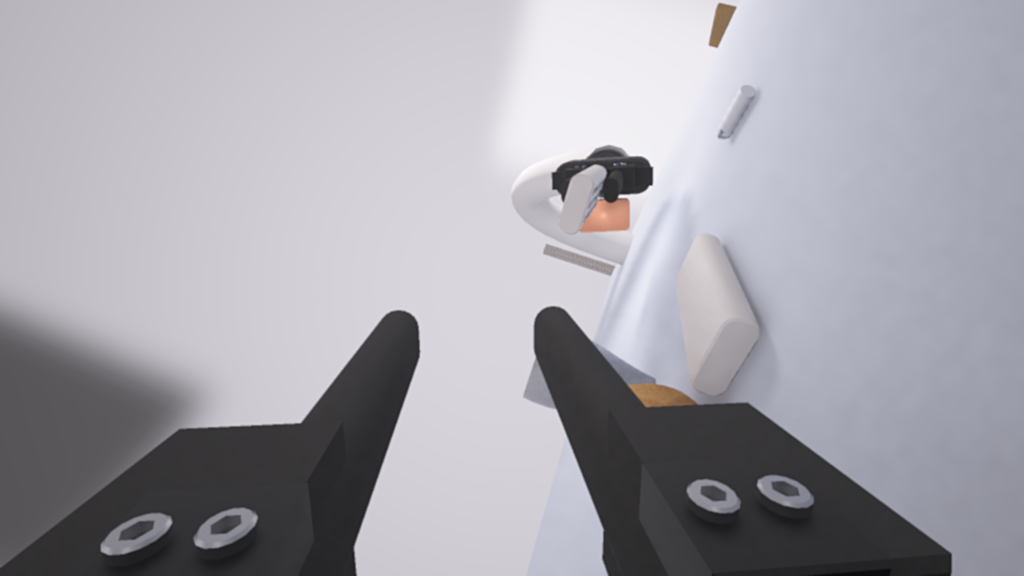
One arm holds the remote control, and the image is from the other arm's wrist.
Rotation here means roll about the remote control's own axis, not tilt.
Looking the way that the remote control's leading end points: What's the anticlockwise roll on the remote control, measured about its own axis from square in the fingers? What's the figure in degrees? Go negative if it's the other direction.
19.2
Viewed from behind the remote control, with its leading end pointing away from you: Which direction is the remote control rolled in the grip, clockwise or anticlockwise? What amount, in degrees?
Anticlockwise, 19.2 degrees
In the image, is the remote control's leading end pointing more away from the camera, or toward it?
Toward
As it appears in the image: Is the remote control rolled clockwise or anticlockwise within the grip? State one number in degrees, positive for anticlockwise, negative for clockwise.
-19.2
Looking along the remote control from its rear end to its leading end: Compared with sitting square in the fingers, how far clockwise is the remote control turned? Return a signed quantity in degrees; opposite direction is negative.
-19.2
